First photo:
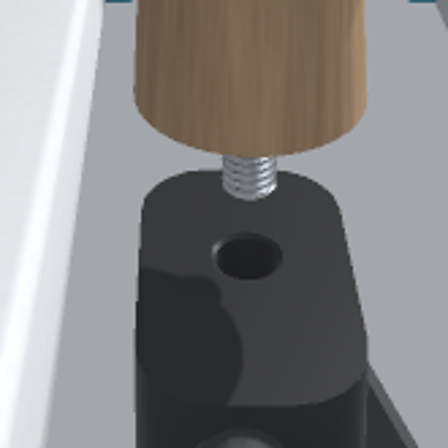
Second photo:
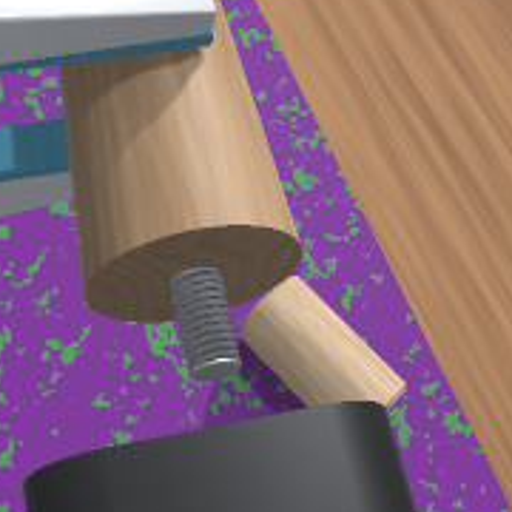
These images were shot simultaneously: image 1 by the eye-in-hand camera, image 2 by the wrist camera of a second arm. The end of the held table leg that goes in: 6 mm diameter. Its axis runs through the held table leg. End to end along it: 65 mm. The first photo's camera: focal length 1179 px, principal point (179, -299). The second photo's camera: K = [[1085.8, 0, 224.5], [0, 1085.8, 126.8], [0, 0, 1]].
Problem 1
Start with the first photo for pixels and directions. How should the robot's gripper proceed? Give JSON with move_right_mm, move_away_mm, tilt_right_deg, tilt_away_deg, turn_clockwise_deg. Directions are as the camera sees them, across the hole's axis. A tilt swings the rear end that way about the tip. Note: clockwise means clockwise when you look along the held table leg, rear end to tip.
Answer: {"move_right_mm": -0.1, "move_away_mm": -0.3, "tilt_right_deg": 0, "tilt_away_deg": 0, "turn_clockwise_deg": 0}

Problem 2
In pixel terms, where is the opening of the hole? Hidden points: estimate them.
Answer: (247, 255)

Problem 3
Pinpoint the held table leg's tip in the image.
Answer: (249, 184)

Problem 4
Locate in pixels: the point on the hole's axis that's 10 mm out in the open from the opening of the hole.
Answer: (247, 173)

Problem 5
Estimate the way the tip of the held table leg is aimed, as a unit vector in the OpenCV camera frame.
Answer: [0.00, 0.98, 0.20]

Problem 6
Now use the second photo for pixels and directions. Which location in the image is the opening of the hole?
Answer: (230, 452)

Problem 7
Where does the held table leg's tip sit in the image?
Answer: (215, 372)

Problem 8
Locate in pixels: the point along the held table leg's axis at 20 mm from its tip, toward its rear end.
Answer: (179, 206)

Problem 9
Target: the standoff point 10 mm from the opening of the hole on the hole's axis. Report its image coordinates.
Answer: (209, 359)

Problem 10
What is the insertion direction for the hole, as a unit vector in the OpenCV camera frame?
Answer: [0.22, 0.84, -0.49]

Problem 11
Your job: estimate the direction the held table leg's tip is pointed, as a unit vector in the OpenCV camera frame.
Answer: [0.21, 0.84, -0.50]

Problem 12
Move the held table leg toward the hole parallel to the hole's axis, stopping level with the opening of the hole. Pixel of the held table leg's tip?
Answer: (233, 451)

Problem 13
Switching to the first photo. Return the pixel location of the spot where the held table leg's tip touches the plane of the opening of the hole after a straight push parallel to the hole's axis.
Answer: (248, 253)
